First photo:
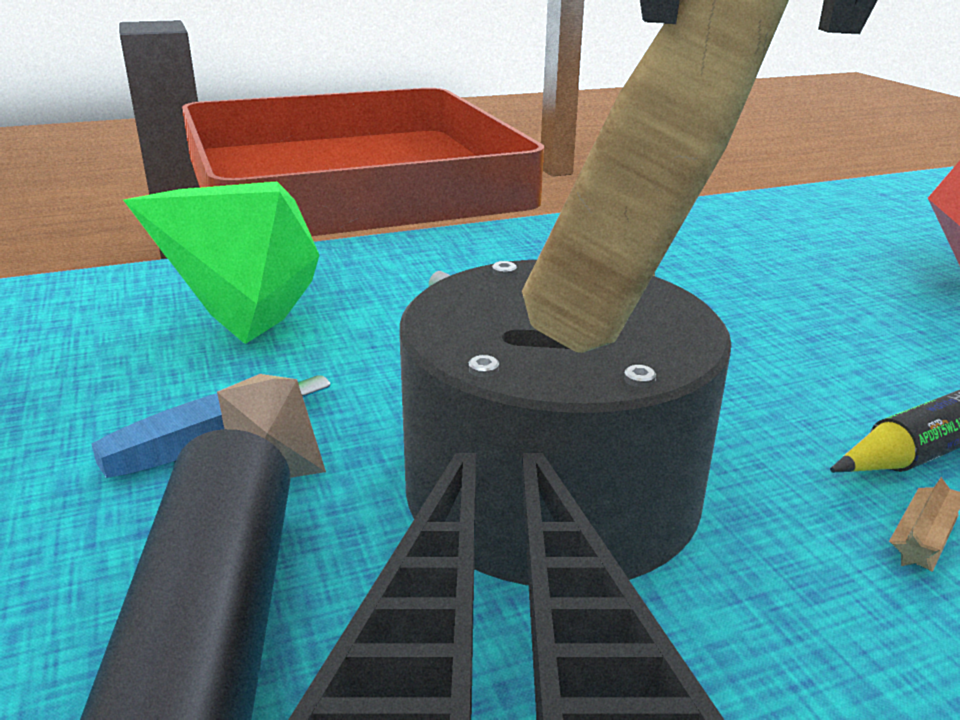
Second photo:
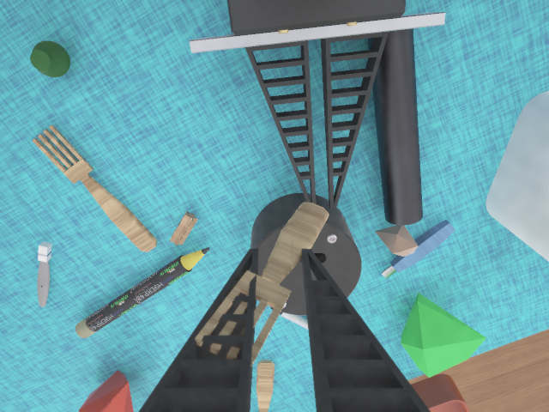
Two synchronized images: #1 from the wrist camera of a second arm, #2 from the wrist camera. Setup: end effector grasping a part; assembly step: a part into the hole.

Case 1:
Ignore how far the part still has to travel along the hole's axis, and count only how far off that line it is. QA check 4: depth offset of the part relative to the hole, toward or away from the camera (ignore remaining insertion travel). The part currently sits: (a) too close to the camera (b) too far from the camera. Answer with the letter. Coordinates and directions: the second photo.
a

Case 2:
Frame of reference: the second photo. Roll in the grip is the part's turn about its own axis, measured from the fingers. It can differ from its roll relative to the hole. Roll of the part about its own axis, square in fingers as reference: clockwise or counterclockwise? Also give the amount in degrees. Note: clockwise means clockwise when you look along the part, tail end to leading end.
clockwise, 15°

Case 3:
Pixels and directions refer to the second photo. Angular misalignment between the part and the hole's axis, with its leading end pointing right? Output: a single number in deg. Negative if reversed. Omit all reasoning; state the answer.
+21

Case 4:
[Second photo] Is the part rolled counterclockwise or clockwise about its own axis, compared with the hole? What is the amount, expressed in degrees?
clockwise, 15°

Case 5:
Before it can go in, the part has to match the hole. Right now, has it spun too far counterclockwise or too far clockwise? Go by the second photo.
clockwise
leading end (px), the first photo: (557, 335)
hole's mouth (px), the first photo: (542, 338)
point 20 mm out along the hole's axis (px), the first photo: (547, 253)
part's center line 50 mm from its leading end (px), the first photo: (728, 14)
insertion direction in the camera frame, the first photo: [-0.02, 0.87, 0.48]
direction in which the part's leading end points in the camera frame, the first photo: [-0.39, 0.79, 0.47]
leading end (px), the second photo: (316, 207)
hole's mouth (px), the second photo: (312, 258)
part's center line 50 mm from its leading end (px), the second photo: (286, 254)
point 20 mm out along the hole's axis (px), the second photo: (316, 276)
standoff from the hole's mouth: 25.8 mm
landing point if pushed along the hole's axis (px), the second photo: (311, 190)
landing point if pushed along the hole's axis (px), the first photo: (548, 471)
